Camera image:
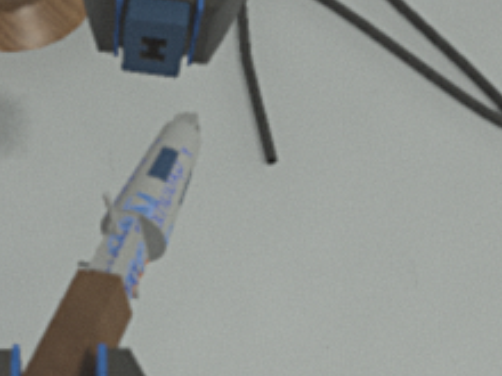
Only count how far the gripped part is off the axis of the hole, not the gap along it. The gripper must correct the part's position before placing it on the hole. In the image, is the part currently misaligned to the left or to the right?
To the right
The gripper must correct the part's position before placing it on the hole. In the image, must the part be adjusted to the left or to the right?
To the left
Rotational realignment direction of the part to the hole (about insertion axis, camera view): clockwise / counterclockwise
clockwise
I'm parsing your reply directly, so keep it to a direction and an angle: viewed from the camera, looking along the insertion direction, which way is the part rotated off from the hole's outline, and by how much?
counterclockwise 17°
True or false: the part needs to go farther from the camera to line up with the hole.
False
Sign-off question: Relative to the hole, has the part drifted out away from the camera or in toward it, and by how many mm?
Out away from the camera, 3 mm
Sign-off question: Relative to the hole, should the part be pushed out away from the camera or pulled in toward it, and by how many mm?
In toward the camera, 3 mm
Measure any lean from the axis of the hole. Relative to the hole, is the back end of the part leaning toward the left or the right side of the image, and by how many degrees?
Toward the left side, 15 degrees
